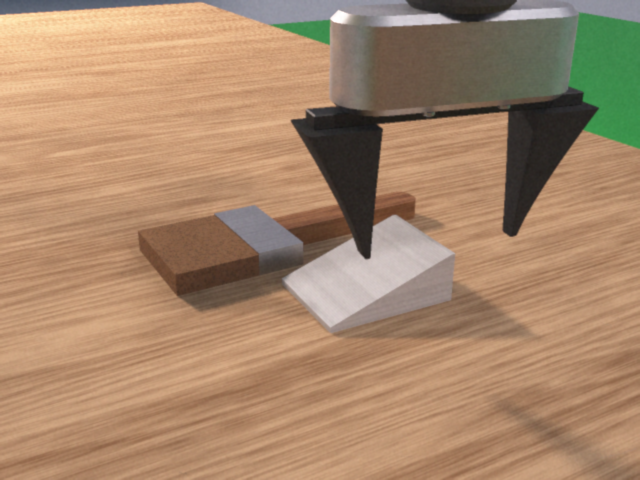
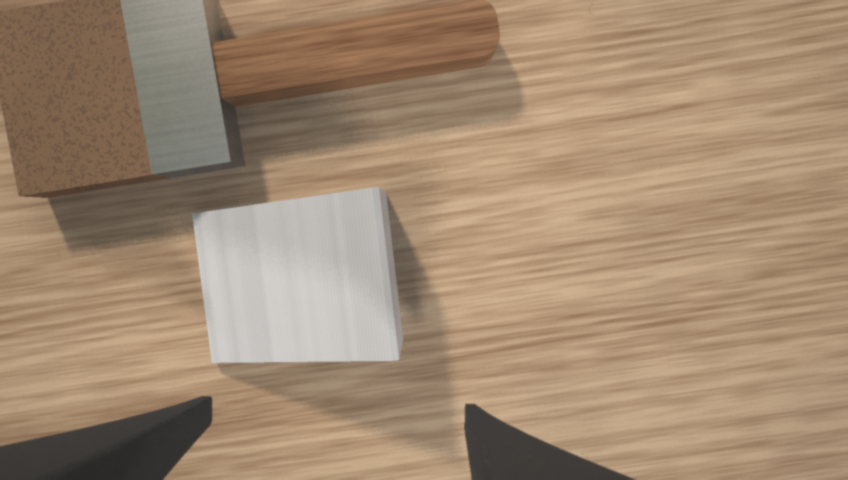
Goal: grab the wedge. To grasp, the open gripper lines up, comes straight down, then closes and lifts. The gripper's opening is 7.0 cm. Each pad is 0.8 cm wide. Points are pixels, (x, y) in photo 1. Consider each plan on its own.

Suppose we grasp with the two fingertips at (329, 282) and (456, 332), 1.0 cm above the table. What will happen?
It slips out of the fingers as they lift.

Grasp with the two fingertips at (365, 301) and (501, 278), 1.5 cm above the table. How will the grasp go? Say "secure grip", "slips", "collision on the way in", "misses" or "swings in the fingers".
misses
